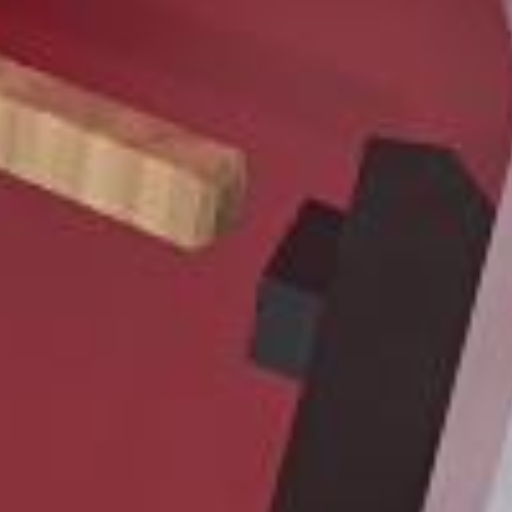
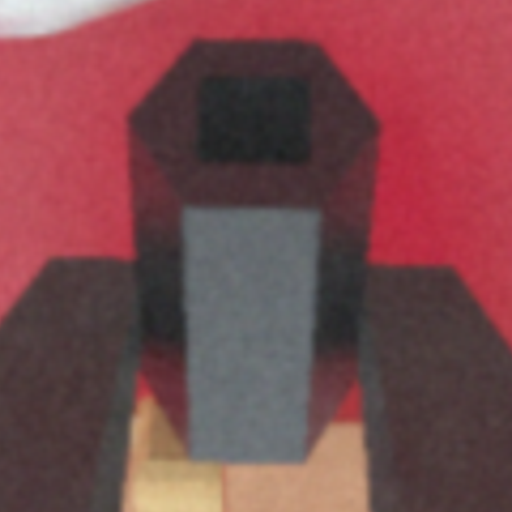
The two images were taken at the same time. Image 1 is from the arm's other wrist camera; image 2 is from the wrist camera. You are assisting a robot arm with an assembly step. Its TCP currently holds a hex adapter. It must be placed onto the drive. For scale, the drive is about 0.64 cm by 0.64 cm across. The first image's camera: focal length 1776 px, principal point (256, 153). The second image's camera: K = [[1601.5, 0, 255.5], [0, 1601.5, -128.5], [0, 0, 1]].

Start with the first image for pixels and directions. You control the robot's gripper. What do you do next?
Tilt the hex adapter's tail end 2 deg closer to the camera, pivoting on its leading end. Shift the hex adapter 3.6 mm up in the image and 3.6 mm closer to the camera. Then guide it straight on.
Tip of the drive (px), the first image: (229, 205)
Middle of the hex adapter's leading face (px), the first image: (289, 281)
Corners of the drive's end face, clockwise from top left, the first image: (217, 187), (251, 164), (240, 223), (207, 248)
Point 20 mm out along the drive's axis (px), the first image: (467, 303)
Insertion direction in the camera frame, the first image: [-0.86, -0.34, 0.37]
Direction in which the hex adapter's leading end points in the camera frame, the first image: [-0.89, -0.32, 0.33]
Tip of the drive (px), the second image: (179, 432)
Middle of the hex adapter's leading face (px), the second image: (249, 379)
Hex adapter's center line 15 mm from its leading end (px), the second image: (251, 248)
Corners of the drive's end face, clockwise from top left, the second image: (146, 398), (217, 400), (214, 469), (140, 466)
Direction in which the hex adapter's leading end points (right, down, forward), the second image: [-0.01, 0.76, 0.65]
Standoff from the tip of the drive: 5.6 mm
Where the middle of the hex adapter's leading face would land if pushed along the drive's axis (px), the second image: (248, 419)
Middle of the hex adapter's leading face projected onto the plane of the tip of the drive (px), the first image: (227, 255)
